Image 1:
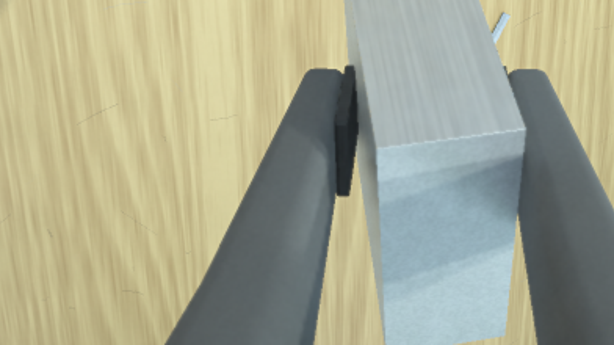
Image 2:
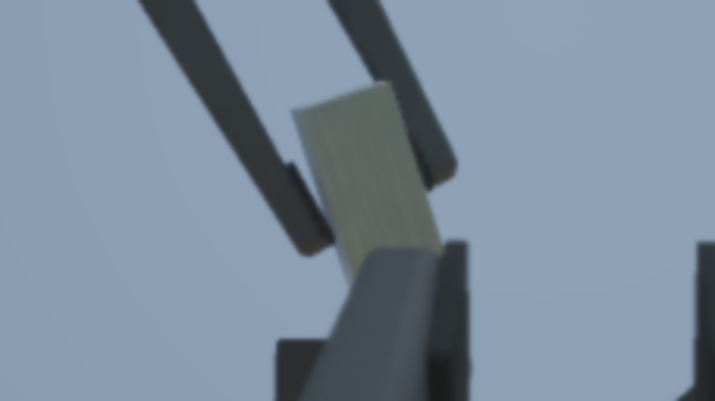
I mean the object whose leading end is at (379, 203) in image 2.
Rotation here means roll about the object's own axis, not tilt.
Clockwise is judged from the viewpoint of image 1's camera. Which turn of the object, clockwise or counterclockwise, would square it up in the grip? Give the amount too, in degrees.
clockwise, 10 degrees
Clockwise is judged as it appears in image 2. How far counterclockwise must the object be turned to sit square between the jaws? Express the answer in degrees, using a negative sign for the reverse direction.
+10
